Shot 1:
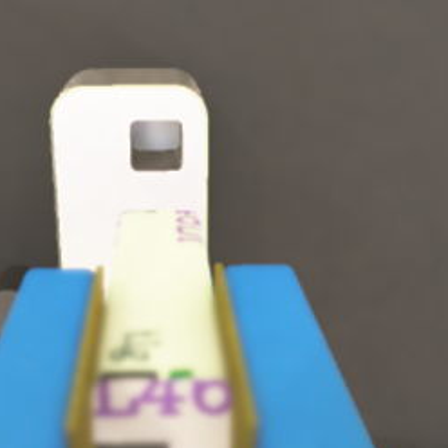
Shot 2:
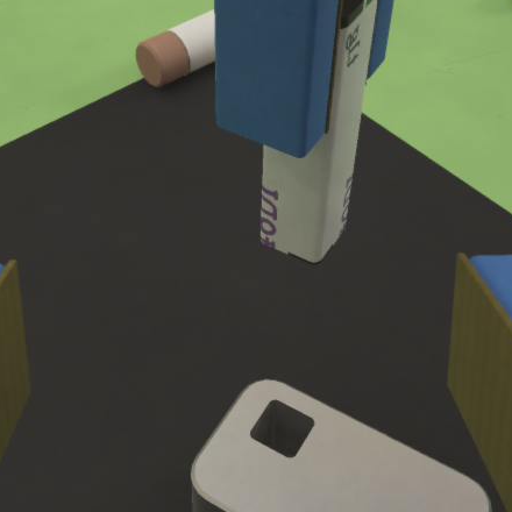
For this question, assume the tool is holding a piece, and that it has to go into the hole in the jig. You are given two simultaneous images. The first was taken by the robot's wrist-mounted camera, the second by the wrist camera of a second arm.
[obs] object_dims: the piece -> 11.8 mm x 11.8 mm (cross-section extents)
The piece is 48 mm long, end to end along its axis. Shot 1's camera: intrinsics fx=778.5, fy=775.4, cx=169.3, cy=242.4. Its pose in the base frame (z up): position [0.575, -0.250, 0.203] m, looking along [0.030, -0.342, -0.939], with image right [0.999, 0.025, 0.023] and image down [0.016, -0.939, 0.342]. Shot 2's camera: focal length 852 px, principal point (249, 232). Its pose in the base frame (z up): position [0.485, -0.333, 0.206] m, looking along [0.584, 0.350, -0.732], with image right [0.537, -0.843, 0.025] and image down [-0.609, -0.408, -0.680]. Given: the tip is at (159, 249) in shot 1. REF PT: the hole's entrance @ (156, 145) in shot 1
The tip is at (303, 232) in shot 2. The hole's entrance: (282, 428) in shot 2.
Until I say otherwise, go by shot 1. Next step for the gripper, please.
It's lined up and straight, so push it straight in.
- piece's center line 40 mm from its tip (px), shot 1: (161, 390)
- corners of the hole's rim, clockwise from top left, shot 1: (129, 119), (182, 119), (183, 171), (130, 171)
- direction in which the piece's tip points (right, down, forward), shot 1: [-0.02, -0.33, 0.94]
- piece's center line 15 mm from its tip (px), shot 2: (308, 169)
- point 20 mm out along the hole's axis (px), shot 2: (287, 380)
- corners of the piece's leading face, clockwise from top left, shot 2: (289, 199), (348, 224), (317, 267), (256, 240)
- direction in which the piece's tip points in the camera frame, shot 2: [-0.01, 0.68, 0.73]
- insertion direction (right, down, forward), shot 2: [-0.02, 0.68, 0.73]
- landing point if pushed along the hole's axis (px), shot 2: (282, 428)
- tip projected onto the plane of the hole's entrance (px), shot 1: (156, 145)
